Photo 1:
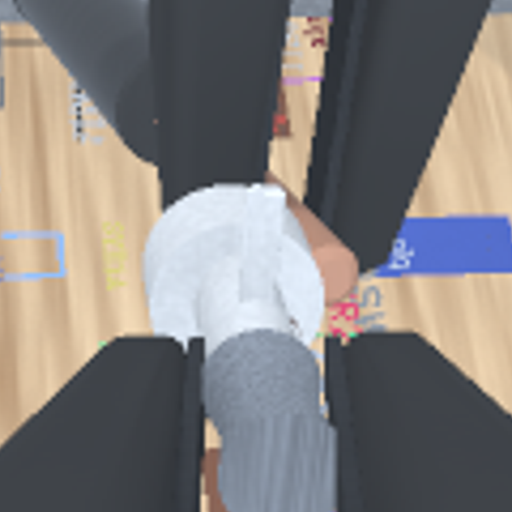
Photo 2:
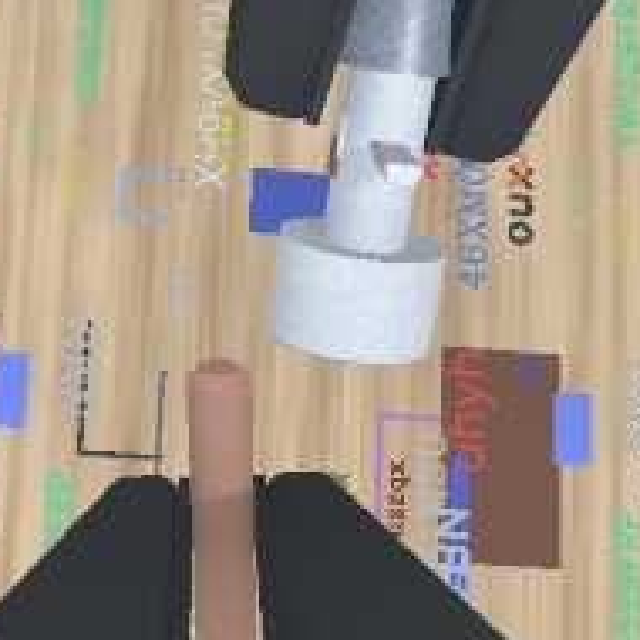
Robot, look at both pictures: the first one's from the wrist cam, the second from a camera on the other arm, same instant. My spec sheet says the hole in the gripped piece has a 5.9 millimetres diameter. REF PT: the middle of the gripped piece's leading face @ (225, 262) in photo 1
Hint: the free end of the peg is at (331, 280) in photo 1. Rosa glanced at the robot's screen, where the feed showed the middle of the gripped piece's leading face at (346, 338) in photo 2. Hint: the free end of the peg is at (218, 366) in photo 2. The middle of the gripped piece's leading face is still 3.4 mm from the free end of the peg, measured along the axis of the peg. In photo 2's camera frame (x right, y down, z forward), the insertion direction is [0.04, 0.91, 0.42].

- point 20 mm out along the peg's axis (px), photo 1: (416, 372)
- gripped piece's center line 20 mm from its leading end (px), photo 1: (255, 370)
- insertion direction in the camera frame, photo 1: [-0.24, -0.36, 0.90]
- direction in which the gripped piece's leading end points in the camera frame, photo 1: [-0.08, -0.41, 0.91]
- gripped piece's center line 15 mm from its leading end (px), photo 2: (377, 160)
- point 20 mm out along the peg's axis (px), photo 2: (211, 138)
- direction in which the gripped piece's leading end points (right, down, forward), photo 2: [-0.12, 0.92, 0.37]
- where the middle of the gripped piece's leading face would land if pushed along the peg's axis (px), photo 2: (345, 376)
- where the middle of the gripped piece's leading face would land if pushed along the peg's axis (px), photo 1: (214, 248)
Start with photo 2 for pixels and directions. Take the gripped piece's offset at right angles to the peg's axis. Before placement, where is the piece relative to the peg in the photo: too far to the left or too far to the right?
It's too far to the right.
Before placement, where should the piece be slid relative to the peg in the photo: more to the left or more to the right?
It should be slid more to the left.
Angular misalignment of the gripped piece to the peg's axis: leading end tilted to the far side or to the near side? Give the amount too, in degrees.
4° to the near side
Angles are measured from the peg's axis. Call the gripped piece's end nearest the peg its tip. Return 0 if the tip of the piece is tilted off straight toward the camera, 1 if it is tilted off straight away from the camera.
0
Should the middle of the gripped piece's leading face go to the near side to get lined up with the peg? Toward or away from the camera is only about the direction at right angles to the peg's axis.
no
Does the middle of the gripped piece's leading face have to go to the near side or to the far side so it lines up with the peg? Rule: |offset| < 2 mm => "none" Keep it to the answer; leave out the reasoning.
far side
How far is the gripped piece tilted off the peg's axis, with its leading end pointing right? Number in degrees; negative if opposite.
-9
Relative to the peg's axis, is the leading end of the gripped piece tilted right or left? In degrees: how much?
9° left
